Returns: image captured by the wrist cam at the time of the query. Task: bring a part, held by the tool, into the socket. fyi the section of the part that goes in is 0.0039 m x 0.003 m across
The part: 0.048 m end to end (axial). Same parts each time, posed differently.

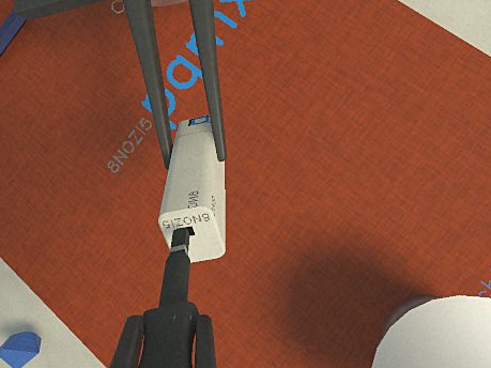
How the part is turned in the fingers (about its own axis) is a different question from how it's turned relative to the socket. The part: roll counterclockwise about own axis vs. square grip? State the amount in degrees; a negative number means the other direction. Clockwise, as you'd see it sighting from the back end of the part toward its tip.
15.5

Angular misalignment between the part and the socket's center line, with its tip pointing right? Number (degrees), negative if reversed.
-0.3

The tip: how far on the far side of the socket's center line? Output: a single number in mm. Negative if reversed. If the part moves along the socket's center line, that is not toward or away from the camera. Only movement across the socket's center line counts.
-3.1

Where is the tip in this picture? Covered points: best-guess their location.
x=181, y=232

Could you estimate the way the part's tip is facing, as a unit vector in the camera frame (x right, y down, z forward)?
[0.00, -0.35, 0.94]

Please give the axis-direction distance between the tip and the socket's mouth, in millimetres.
3.4

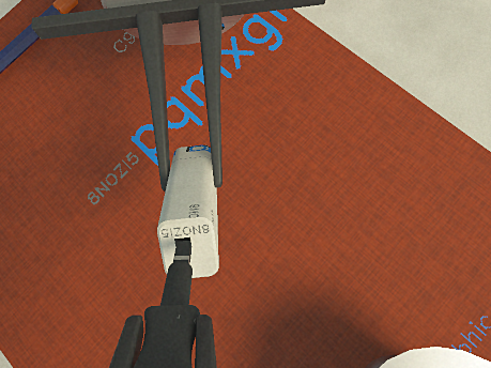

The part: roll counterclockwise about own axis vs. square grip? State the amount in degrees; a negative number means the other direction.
2.4

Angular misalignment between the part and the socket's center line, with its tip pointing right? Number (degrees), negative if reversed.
1.8

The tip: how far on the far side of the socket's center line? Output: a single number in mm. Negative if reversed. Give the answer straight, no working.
-1.8

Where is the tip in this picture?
x=184, y=244

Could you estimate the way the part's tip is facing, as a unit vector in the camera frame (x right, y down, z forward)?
[0.01, -0.24, 0.97]

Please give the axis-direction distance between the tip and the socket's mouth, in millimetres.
3.2

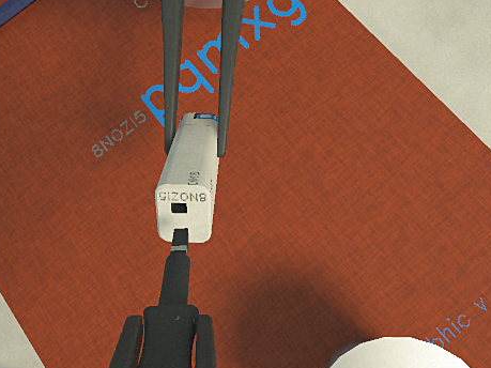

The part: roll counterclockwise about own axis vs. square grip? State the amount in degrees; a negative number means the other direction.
2.8

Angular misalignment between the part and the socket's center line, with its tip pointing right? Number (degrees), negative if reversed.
-2.9

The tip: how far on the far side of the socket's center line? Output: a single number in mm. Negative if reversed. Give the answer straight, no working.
1.7

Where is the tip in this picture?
x=181, y=232

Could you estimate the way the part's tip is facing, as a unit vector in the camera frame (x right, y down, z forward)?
[0.00, -0.35, 0.94]

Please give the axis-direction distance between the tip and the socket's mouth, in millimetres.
8.2

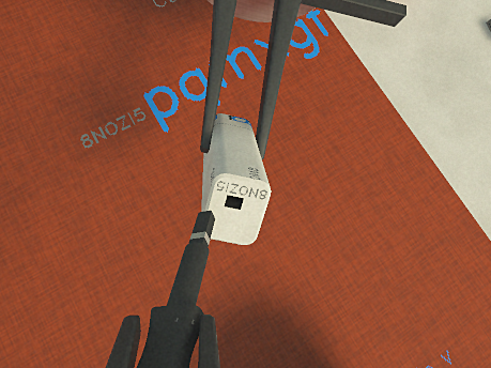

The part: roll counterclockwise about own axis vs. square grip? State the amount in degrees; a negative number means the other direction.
20.7

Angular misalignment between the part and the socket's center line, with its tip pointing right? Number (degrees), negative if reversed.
11.5

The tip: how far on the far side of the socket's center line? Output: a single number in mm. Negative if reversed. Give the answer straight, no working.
2.4

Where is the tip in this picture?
x=207, y=214

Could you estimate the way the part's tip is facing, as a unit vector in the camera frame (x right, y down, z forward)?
[0.18, -0.52, 0.83]

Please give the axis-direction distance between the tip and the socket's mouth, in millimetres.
1.6

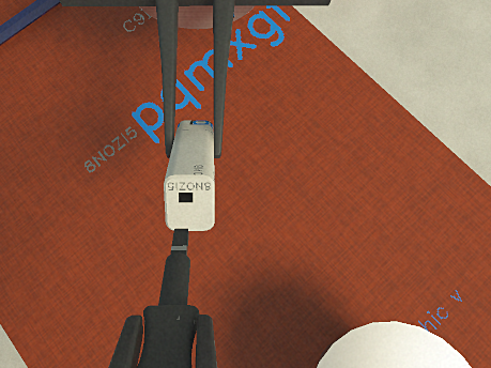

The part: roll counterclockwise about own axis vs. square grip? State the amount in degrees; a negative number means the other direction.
0.0

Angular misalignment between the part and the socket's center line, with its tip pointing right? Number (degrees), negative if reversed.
0.0

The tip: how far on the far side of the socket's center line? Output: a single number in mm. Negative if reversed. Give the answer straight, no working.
0.0

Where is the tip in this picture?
x=181, y=232

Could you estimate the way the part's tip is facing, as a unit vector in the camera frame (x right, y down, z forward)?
[0.00, -0.35, 0.94]

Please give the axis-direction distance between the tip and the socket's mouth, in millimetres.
19.5
